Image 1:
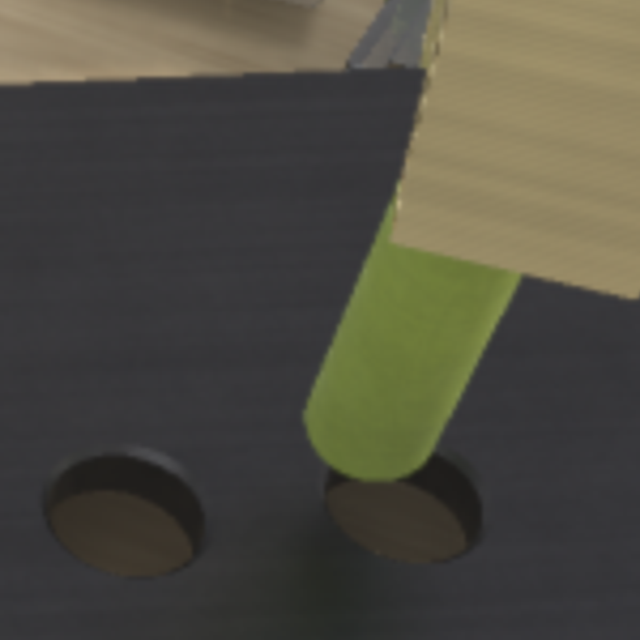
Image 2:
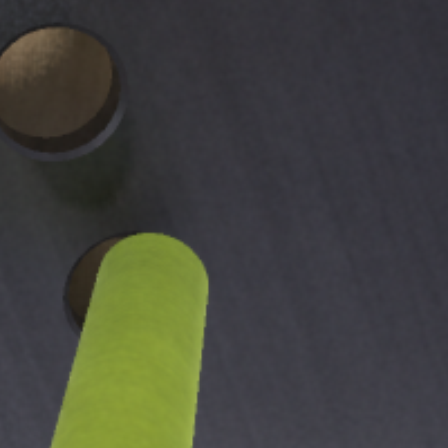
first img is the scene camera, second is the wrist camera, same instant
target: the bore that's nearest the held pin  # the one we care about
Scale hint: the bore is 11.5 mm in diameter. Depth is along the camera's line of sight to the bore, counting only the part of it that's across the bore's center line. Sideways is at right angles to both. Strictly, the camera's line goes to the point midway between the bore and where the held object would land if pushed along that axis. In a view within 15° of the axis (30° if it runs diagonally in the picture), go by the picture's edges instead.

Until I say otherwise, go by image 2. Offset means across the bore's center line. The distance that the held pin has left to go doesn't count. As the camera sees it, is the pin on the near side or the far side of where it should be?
the near side

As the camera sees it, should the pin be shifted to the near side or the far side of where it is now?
the far side

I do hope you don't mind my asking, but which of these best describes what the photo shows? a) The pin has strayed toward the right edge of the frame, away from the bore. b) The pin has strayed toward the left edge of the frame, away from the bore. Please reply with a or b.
a

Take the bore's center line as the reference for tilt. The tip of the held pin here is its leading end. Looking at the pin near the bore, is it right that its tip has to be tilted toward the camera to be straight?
Yes

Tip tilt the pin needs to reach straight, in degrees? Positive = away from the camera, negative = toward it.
-8°

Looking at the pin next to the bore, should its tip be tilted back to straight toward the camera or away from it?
Its tip should be tilted back toward the camera.

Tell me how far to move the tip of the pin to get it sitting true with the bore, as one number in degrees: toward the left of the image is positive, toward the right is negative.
14°

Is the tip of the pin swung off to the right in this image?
Yes.
